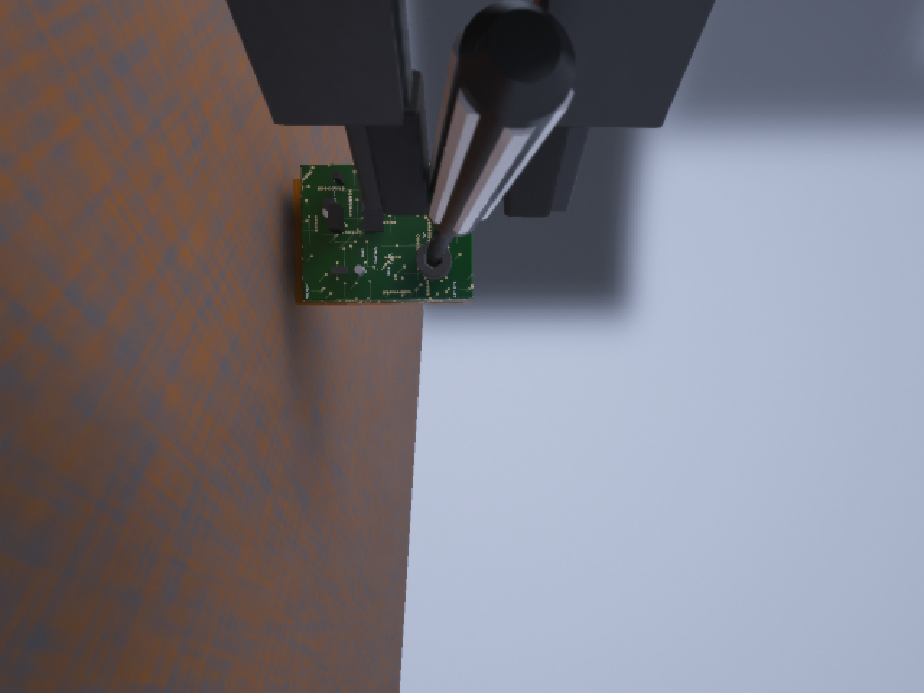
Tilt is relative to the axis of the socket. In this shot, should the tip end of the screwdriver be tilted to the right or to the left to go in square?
It should be tilted to the right.
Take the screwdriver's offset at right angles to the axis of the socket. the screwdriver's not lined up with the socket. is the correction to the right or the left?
to the left
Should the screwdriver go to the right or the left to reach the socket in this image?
The left
